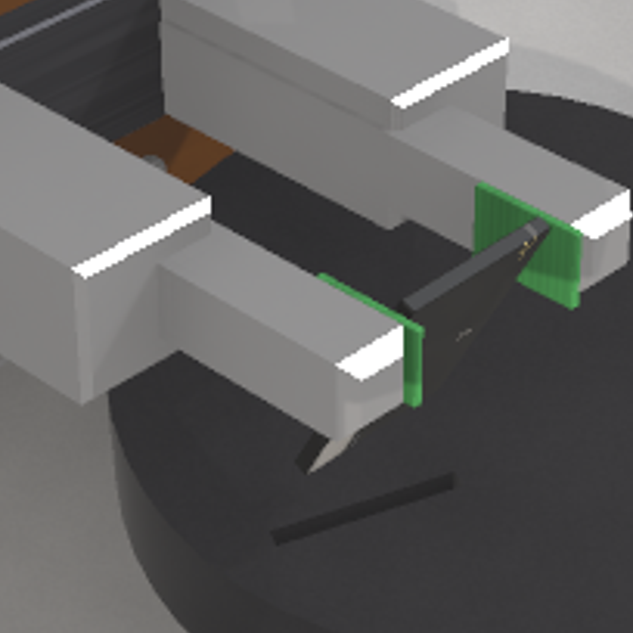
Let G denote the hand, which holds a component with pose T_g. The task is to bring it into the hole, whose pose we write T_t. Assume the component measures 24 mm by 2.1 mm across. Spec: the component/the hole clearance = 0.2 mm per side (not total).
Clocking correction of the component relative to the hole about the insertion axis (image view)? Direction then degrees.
CW 23.8 deg

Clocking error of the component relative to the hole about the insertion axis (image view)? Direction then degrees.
CCW 23.8 deg

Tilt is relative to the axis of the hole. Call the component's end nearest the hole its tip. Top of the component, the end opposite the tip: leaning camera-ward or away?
Camera-ward

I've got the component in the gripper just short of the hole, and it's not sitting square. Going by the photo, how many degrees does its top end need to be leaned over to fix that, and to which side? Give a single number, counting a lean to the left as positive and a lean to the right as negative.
21.6°

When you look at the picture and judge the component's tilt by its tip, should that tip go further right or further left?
The tip should go further right.
